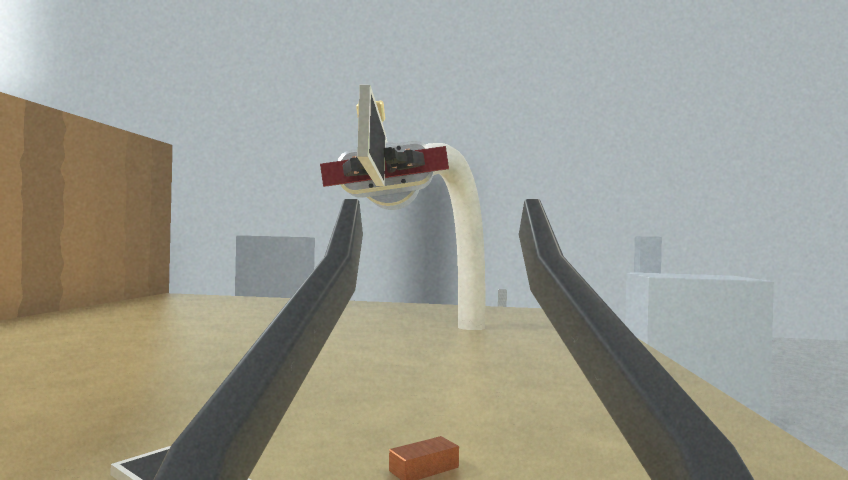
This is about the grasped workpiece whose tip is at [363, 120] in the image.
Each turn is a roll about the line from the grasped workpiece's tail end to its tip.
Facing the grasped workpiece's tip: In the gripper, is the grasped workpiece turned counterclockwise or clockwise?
clockwise

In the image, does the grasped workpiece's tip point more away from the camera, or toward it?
toward
